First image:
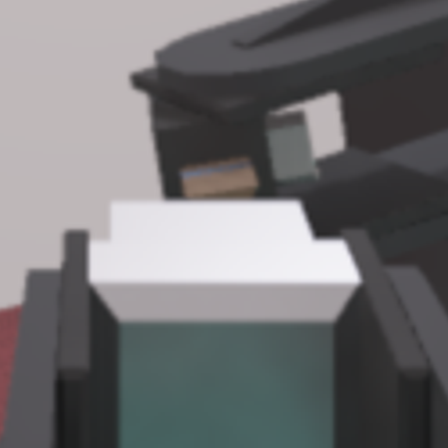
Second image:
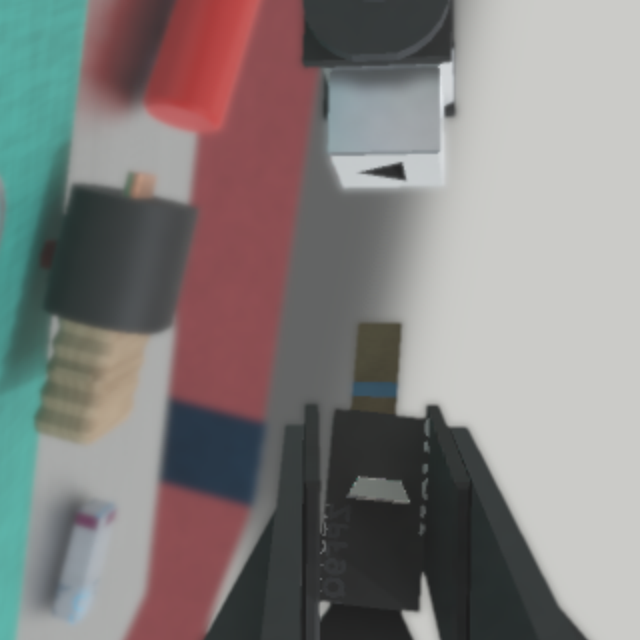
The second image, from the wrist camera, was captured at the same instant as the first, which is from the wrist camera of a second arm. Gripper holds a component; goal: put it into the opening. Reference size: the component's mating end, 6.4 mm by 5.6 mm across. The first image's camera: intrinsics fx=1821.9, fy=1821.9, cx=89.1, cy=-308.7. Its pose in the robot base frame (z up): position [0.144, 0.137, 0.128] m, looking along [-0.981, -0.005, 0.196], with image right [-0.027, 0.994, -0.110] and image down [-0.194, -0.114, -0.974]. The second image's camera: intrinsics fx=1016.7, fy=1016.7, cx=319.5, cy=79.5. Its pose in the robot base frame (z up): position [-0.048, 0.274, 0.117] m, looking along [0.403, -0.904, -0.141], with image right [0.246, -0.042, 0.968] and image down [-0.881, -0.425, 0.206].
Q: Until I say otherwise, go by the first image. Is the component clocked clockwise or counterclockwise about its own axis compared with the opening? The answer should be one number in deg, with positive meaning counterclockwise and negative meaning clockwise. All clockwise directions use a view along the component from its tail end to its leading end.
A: -10
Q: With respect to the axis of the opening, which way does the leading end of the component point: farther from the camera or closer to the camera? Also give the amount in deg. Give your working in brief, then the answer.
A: Leading end at [225, 211]
30 mm back along its center line: [207, 143]
If it were straight, that would be at [204, 123]
The difference has a component of 19.4 px farther from the camera
At about 9.56 px/mm, that's 19.4 / 9.56 = 2.0 mm
Its tail end leans asin(2.0 / 30) = 4° that way, so its leading end points closer to the camera
Answer: closer, 4°
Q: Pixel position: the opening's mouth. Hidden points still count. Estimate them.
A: [204, 301]
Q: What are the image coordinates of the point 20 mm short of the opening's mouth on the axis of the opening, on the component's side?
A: [190, 219]
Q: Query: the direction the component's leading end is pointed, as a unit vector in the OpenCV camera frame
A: [-0.01, -0.05, -1.00]
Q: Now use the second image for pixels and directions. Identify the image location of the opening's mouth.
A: [388, 172]
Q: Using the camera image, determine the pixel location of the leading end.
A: [386, 325]
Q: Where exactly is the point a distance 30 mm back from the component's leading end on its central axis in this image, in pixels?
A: [367, 584]
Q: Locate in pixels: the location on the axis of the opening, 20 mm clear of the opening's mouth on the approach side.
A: [387, 315]
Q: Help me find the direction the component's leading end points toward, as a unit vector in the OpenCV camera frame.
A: [0.10, -0.90, 0.42]
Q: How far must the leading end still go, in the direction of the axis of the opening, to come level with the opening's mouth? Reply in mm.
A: 22.0 mm
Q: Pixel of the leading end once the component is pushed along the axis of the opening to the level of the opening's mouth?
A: [387, 164]
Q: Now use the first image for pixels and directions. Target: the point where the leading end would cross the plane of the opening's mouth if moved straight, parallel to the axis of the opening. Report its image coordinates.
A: [246, 299]
